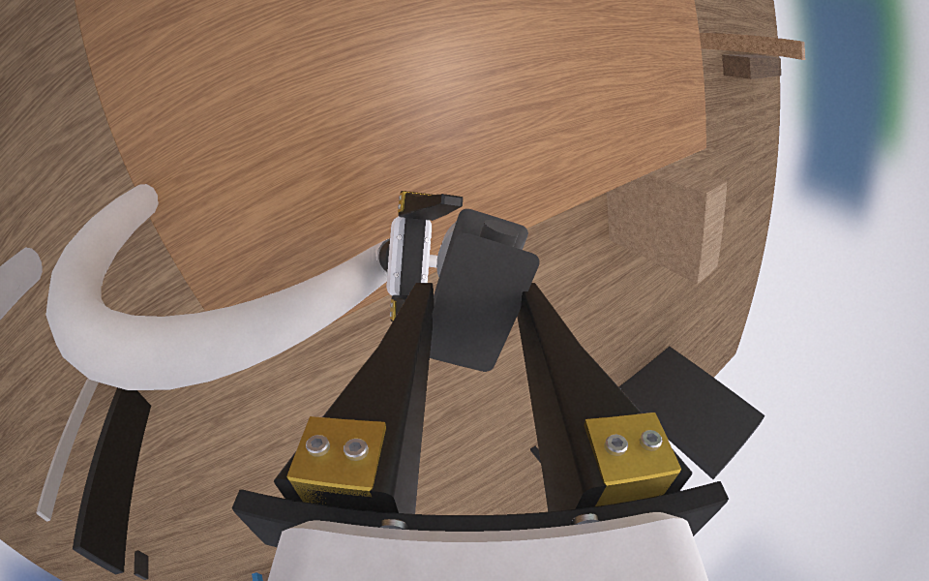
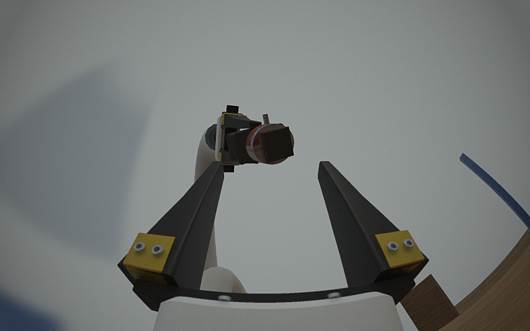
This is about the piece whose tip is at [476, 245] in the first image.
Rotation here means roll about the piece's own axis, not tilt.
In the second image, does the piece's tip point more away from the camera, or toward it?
Toward
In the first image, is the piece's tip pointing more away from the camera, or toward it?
Away
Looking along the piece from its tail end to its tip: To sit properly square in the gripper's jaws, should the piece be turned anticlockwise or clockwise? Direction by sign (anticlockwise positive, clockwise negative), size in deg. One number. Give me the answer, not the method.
17
